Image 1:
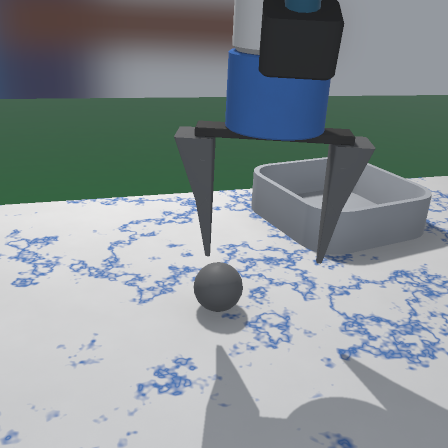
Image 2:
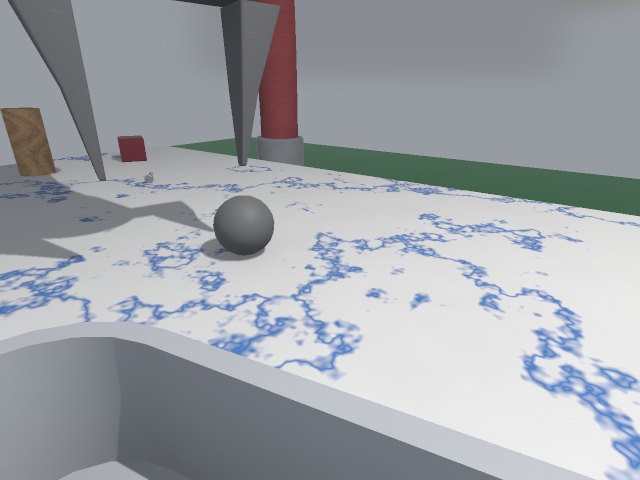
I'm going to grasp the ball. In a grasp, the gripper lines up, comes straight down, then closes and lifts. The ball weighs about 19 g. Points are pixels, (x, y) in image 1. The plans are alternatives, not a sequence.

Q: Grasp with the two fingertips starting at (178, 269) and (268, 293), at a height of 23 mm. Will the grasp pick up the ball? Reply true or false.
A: true

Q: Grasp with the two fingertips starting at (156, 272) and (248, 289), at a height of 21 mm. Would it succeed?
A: Yes

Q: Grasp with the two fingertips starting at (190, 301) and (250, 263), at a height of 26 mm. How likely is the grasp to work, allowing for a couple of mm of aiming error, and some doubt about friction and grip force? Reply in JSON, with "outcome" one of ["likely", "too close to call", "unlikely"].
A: {"outcome": "too close to call"}
